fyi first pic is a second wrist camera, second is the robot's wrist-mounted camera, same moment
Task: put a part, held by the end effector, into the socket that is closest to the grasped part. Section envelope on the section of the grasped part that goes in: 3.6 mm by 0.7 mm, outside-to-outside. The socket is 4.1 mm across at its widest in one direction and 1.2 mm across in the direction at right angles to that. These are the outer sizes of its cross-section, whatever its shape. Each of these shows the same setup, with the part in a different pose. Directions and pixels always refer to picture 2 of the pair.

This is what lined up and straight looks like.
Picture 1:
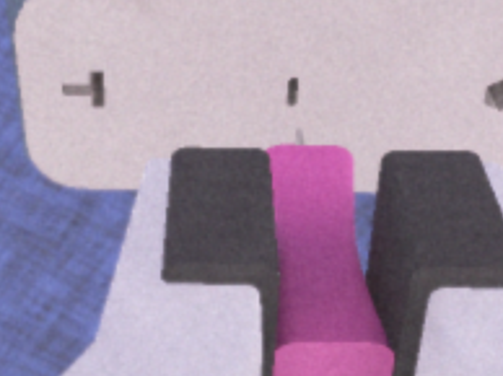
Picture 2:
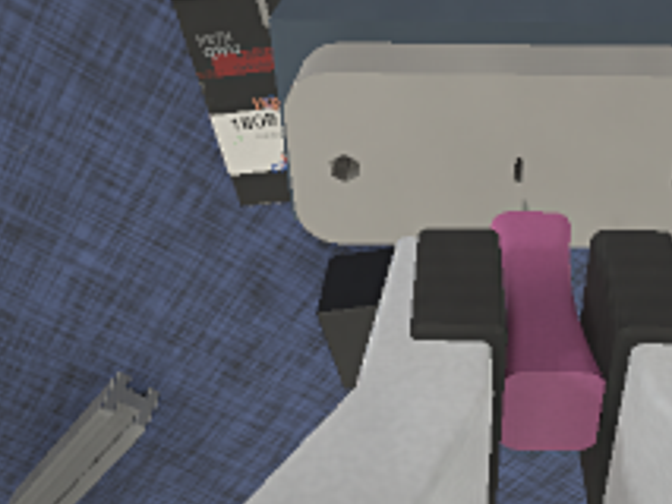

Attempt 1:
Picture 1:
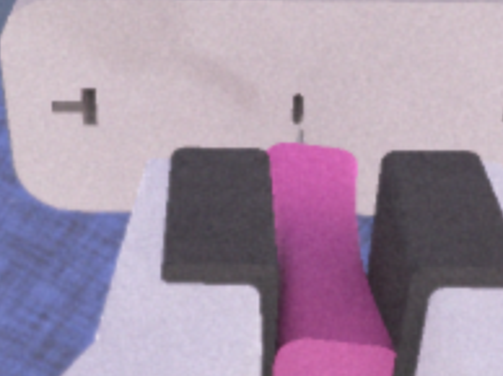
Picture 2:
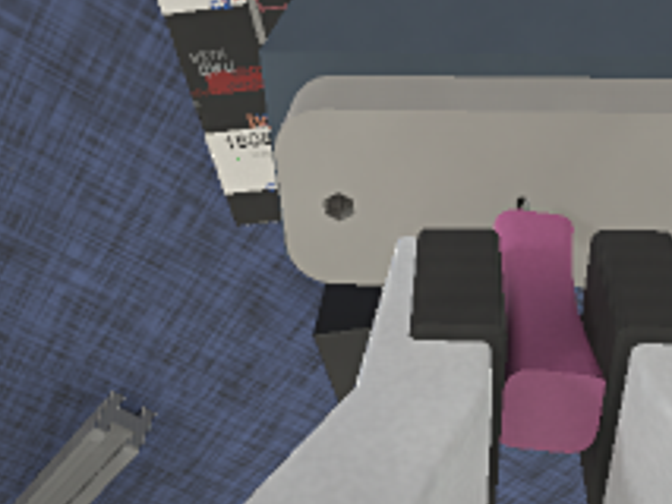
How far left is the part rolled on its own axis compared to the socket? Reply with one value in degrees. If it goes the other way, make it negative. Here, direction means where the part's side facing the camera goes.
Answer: -8
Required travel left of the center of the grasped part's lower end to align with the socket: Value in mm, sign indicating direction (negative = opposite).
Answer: 0.4
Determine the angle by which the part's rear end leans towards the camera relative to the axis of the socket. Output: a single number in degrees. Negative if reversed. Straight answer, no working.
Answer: 0
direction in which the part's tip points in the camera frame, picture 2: [0.01, -0.53, 0.85]

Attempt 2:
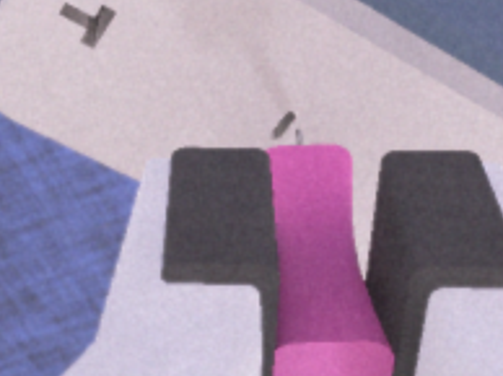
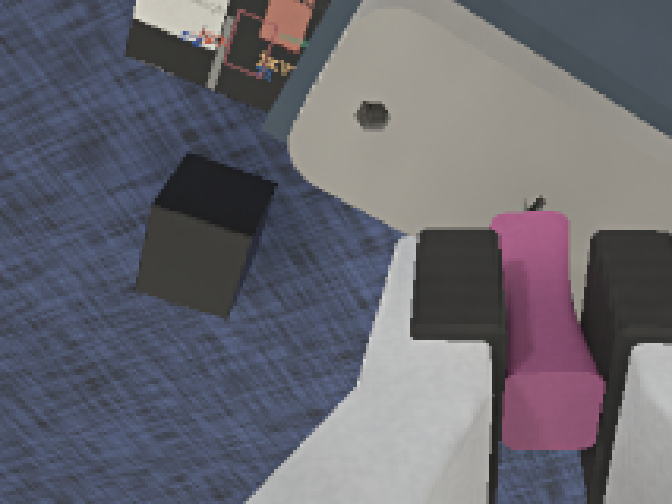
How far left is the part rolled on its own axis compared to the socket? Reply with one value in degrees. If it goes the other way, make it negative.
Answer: 35
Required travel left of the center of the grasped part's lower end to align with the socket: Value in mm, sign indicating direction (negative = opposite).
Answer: -1.4
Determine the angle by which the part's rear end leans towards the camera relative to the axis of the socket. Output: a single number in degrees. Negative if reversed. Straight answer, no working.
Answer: 0
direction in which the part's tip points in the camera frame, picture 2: [0.01, -0.53, 0.85]

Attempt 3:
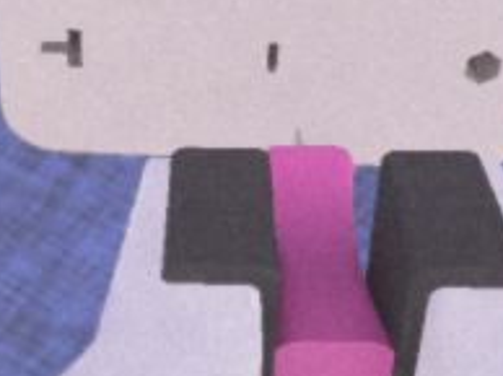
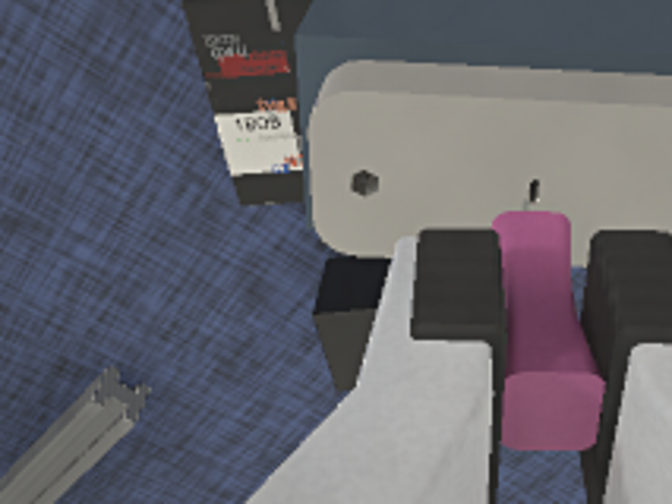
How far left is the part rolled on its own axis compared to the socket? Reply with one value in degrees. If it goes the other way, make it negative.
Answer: 2
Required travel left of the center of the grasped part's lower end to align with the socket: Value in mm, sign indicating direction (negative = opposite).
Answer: -1.6
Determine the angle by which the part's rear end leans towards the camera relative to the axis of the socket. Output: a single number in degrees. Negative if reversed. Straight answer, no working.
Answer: 0
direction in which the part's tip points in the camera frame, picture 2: [0.02, -0.53, 0.85]
